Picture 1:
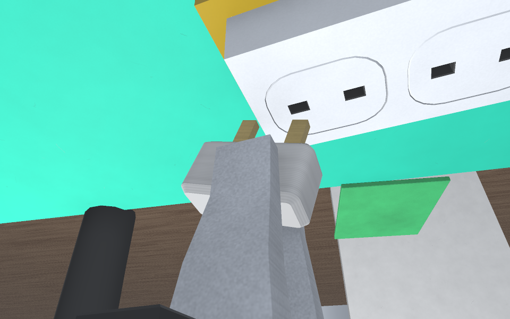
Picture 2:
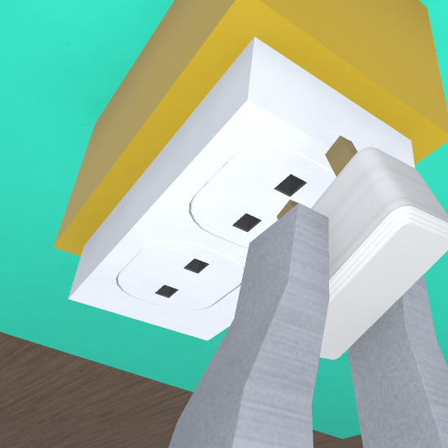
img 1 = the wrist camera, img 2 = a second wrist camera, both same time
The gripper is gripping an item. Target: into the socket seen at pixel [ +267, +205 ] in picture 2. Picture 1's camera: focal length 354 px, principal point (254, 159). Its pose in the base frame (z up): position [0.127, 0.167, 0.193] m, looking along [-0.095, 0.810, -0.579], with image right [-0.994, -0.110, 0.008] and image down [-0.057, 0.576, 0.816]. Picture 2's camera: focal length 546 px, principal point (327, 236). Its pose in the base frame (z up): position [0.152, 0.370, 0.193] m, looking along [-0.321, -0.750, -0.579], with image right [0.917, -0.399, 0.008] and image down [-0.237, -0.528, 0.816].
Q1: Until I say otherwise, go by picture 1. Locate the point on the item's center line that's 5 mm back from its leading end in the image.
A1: (272, 131)
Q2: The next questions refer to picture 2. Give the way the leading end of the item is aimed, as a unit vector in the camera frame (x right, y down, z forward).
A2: [-0.30, -0.68, 0.67]
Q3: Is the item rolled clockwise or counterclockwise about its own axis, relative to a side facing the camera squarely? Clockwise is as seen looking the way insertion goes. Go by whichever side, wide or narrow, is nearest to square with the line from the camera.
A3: Counterclockwise
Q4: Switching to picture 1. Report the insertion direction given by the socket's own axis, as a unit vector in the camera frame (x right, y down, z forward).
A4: [-0.01, -0.82, 0.58]
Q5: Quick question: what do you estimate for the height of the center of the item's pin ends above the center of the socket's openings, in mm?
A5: 4.5 mm
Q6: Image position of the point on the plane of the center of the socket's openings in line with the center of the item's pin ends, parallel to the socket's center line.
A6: (275, 114)
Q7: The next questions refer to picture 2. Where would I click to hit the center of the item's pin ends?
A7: (312, 179)
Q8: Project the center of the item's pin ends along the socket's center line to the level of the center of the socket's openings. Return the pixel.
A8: (312, 166)
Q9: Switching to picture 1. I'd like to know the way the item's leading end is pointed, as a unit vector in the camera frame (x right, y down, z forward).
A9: [0.32, -0.77, 0.55]
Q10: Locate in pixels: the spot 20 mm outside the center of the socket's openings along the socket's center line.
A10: (333, 140)
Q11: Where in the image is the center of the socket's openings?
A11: (326, 100)
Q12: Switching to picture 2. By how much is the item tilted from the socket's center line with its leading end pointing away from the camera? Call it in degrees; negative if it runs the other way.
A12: 11
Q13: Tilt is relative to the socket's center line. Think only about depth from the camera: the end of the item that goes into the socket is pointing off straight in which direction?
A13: Away from the camera
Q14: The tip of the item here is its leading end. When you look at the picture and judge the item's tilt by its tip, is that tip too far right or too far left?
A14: The tip is too far left.
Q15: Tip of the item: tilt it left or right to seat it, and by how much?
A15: Right by 16°
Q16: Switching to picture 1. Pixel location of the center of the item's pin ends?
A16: (275, 122)
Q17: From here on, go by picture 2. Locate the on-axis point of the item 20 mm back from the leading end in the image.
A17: (336, 230)
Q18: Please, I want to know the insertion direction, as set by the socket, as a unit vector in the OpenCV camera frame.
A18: [-0.01, -0.82, 0.58]
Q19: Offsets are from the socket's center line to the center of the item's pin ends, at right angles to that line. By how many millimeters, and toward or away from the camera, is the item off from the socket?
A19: 17.4 mm toward the camera.
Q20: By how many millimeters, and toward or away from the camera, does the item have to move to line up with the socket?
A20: 17.4 mm away from the camera.
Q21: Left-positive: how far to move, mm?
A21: 11.9 mm
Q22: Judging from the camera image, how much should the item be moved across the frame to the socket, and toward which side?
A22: 11.9 mm toward the left
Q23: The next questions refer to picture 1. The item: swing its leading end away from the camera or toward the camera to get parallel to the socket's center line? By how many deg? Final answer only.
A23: Toward, 4 degrees
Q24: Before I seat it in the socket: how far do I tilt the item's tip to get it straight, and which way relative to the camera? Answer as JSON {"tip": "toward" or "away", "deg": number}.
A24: {"tip": "toward", "deg": 4}
